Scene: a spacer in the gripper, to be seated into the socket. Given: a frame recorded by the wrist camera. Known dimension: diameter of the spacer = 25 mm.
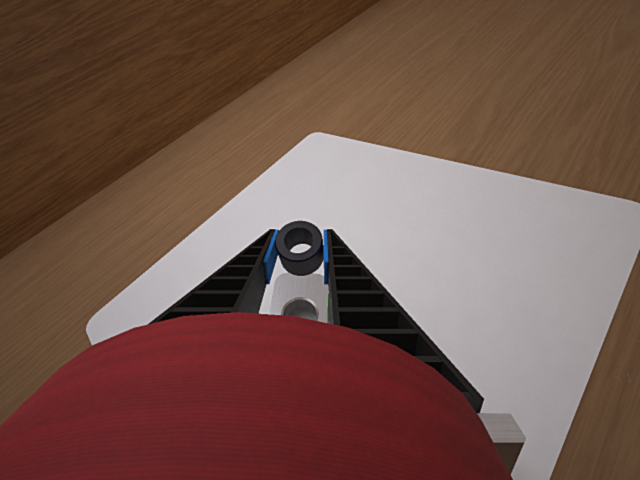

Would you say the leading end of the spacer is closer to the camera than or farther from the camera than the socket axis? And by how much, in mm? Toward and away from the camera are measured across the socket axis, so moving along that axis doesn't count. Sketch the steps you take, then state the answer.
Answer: Leading end at (302, 255), socket at (299, 313)
Gap along the axis ≈ 85.8 mm
Pushed straight in, it lands at (307, 321)
Its miss has a component of 8.5 px closer to the camera
Scale that way ≈ 1.17 px/mm
Offset = 8.5 / 1.17 = 7.3 mm
Final answer: closer, 7.3 mm
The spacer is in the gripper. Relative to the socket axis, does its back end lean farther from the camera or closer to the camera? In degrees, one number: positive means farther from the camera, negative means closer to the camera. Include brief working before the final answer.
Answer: Leading end at (302, 255)
10 mm back along its center line: (300, 247)
If it were straight, that would be at (301, 244)
The difference has a component of 2.4 px closer to the camera
At about 1.43 px/mm, that's 2.4 / 1.43 = 1.7 mm
Its back end leans asin(1.7 / 10) = 10° that way, so its leading end points farther from the camera
Final answer: -10
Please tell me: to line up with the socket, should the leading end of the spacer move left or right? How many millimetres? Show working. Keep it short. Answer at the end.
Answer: Leading end at (302, 255), socket at (299, 313)
Gap along the axis ≈ 85.8 mm
Pushed straight in, it lands at (307, 321)
Its miss has a component of 6.4 px right
Scale that way ≈ 1.26 px/mm
Offset = 6.4 / 1.26 = 5.1 mm
Final answer: left, 5.1 mm
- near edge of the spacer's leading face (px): (304, 275)
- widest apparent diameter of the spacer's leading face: 44 px
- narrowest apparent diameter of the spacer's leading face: 39 px
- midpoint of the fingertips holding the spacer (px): (301, 239)
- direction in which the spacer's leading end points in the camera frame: [0.05, 0.51, 0.86]
